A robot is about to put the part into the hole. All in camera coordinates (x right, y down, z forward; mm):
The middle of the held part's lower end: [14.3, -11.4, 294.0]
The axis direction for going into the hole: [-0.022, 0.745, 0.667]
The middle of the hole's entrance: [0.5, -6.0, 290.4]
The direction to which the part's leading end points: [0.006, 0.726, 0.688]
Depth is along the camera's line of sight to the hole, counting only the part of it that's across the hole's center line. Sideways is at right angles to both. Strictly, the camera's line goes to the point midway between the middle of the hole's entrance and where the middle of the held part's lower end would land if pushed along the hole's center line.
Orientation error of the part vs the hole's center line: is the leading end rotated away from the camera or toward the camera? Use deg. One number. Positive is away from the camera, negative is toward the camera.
2
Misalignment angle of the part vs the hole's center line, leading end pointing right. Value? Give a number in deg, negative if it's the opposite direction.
1
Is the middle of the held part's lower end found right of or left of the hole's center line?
right
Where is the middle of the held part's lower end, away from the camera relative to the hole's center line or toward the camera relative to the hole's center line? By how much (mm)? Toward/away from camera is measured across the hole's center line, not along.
away, 7 mm
